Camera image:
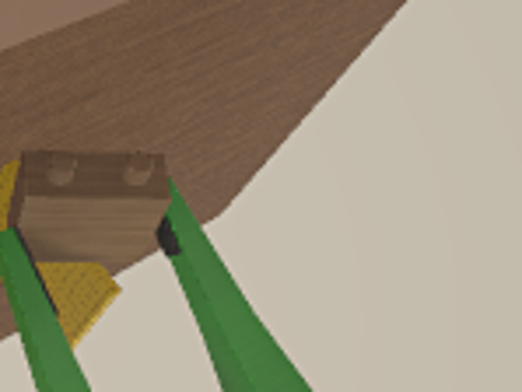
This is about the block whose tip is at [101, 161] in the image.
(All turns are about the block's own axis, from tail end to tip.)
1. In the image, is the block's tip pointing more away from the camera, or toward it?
toward
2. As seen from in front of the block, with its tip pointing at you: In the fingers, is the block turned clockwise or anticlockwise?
clockwise
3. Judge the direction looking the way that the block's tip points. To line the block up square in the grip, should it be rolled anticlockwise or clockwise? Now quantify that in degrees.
28° clockwise
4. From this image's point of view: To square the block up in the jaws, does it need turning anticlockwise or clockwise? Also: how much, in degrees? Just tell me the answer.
28° anticlockwise
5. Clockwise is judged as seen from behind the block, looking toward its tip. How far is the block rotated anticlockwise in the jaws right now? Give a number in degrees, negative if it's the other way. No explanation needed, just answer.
28
